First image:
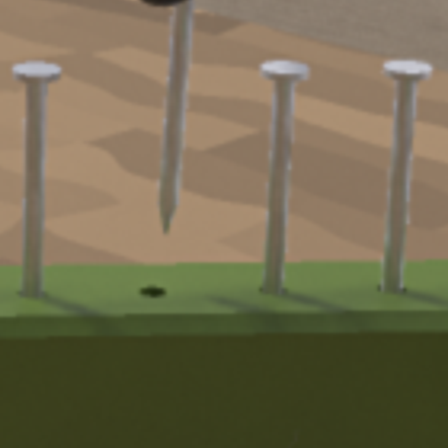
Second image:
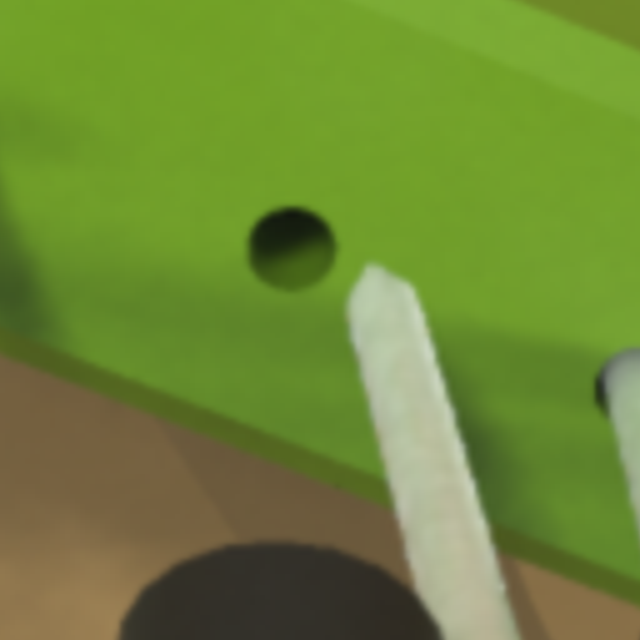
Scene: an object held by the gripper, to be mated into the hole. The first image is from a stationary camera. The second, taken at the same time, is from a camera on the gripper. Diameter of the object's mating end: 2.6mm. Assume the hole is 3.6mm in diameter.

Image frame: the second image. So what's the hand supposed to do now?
Tilt the object's rear end 3.5° to the left, pivoting on its tip. Shift the object 3.0 mm to the left and 1.7 mm further from the camera. Then push it straight in.
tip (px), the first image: x=165, y=234
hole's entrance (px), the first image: x=152, y=291
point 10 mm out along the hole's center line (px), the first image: x=155, y=215
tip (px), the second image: x=371, y=268
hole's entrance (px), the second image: x=291, y=249
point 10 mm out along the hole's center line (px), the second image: x=298, y=358
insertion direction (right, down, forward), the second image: [0.00, -0.25, 0.97]
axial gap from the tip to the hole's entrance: 6.5 mm
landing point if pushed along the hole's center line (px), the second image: x=363, y=201
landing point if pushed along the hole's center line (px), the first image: x=163, y=283
